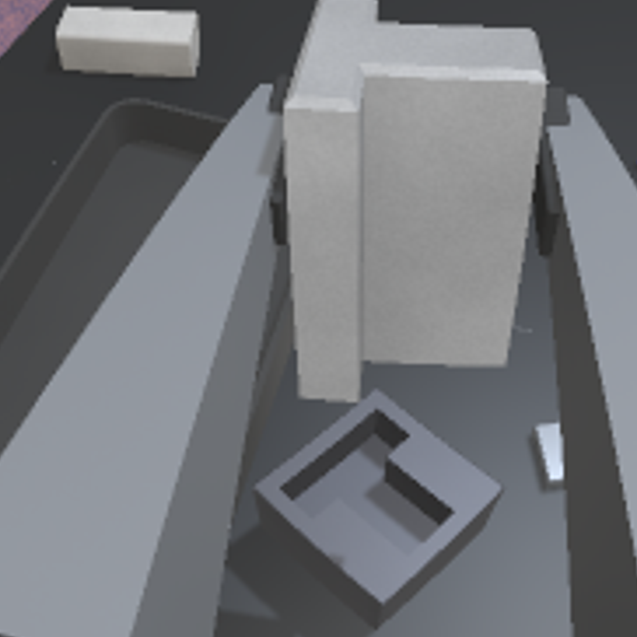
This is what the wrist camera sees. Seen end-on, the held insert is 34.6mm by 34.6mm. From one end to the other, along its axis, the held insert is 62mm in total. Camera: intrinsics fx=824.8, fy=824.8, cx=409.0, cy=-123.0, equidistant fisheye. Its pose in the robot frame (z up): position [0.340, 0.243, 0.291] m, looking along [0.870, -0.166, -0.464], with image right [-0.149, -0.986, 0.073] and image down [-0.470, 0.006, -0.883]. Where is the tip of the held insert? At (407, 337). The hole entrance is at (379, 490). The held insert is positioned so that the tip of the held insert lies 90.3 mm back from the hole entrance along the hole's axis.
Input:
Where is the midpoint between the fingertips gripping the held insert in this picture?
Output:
(419, 105)
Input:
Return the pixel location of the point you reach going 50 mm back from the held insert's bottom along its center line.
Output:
(419, 114)
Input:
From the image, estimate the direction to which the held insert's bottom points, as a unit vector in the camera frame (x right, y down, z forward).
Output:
[-0.04, 0.96, 0.28]
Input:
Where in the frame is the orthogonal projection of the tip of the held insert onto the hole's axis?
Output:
(401, 332)
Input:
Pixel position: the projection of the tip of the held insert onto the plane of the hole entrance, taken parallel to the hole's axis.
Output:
(383, 494)
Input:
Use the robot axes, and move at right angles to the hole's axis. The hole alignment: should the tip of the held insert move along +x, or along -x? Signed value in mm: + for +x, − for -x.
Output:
1.1
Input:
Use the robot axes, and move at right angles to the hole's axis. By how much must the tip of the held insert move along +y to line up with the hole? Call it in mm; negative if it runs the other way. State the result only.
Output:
0.9
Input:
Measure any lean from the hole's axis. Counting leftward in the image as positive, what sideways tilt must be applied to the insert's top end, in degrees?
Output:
-3°
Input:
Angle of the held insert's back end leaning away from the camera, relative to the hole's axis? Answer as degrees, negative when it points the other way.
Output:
11
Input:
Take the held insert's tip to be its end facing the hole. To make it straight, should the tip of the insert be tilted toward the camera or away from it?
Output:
The tip should be tilted 11° away from the camera.
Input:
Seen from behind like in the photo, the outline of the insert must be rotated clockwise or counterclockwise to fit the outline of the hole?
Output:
clockwise
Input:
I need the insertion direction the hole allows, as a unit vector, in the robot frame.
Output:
[0.00, 0.00, -1.00]
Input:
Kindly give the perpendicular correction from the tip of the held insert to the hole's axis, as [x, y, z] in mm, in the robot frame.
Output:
[1.1, 0.9, 0.0]
